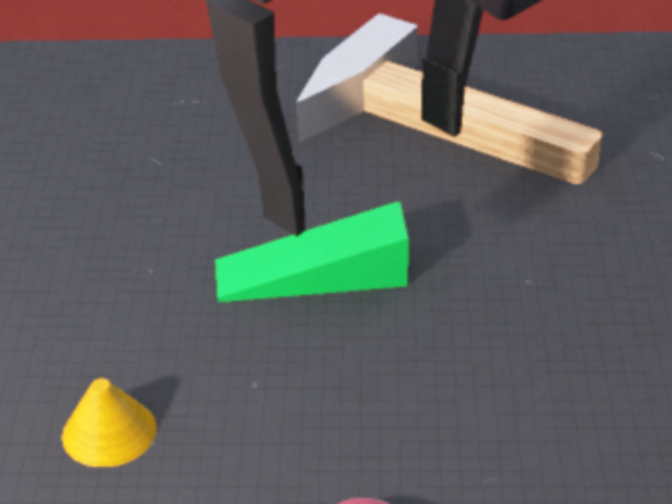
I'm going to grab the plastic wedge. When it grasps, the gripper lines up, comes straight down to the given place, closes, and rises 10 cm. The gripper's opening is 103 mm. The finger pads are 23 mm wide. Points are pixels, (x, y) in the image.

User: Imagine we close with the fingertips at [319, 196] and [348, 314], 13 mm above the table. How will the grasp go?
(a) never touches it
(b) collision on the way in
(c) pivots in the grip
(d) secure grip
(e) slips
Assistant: d
